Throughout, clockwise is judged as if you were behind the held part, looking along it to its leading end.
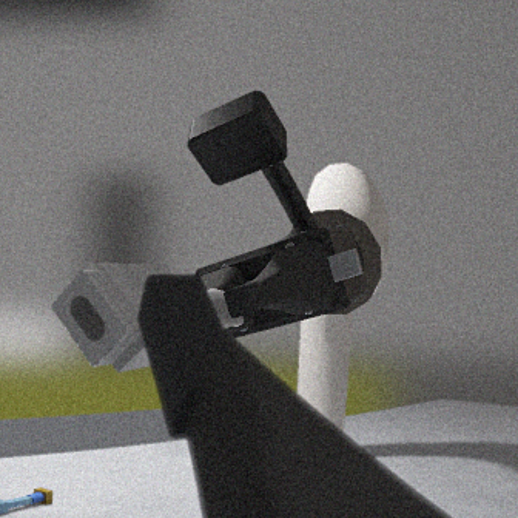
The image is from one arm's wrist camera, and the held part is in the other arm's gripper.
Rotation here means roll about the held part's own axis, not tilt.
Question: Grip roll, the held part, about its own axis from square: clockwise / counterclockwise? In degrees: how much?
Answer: clockwise, 27°
